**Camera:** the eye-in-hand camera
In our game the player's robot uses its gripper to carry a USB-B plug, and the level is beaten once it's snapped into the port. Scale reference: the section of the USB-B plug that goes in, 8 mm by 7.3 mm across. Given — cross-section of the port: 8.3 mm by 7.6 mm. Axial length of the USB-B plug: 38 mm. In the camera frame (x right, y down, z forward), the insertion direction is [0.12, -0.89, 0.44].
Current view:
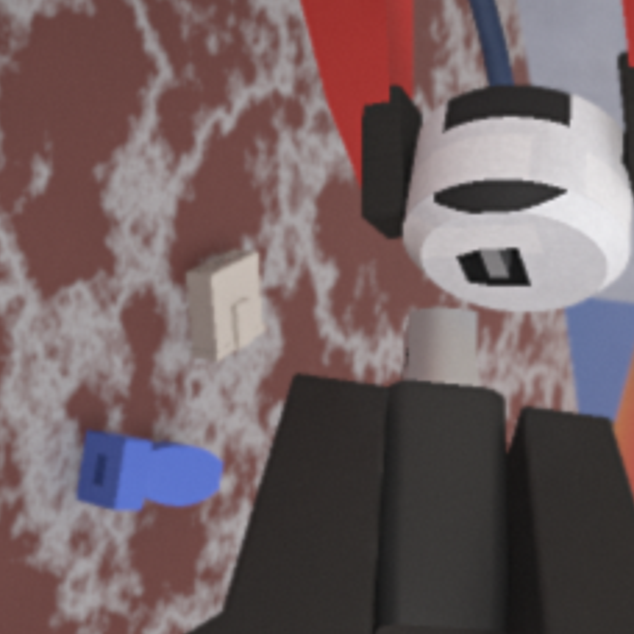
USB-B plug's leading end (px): (438, 327)
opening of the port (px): (493, 268)
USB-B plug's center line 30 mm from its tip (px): (435, 573)
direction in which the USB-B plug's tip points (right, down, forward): [0.01, -0.82, 0.57]
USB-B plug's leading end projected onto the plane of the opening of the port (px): (446, 269)
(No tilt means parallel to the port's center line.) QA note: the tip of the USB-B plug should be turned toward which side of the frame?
Right
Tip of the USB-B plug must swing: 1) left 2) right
2
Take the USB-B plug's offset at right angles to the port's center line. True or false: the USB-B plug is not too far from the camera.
False
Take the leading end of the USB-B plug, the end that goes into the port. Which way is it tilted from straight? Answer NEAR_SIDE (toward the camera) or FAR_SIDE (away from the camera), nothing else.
FAR_SIDE
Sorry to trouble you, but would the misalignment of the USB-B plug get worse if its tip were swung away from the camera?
Yes
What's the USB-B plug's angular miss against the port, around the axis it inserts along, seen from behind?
24 degrees clockwise
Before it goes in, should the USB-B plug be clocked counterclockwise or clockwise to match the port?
counterclockwise
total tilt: 10°
